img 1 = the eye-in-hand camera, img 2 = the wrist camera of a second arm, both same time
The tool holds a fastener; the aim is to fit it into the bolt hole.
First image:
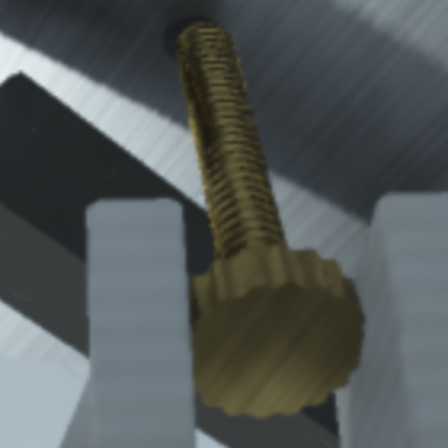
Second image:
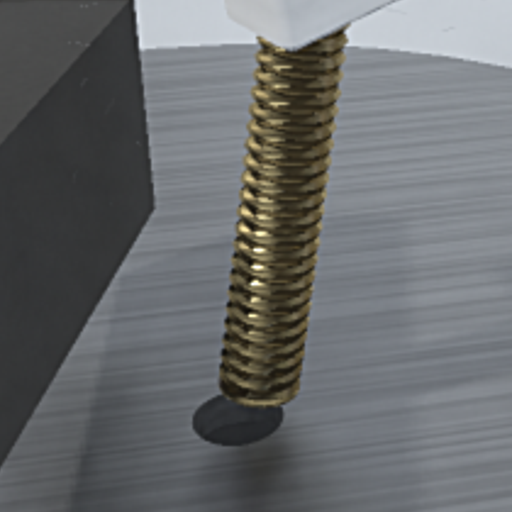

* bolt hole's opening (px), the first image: (193, 40)
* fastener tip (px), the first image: (204, 46)
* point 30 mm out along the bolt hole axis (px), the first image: (216, 274)
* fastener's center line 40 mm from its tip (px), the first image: (269, 330)
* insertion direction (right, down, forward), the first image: [-0.02, -0.77, 0.63]
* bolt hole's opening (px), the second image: (238, 417)
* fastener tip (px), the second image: (258, 387)
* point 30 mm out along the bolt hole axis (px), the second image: (205, 42)
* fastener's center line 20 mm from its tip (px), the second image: (290, 136)
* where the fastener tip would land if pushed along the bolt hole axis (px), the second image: (260, 415)
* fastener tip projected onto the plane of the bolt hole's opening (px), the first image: (202, 29)
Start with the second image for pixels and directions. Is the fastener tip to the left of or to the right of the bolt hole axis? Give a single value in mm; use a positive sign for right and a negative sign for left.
+2
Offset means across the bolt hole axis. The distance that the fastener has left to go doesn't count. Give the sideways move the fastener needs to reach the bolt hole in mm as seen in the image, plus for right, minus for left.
-2 mm
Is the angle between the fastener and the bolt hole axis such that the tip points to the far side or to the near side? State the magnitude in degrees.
near side, 3°
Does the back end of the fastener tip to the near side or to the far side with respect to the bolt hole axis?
far side
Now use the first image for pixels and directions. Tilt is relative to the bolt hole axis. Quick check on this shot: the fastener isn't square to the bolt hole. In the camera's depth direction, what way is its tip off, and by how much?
Away from the camera, 9°
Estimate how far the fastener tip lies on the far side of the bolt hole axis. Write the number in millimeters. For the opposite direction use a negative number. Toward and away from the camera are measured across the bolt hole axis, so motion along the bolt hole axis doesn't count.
-1
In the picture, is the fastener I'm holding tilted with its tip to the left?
Yes
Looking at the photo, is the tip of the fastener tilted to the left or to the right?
To the left.
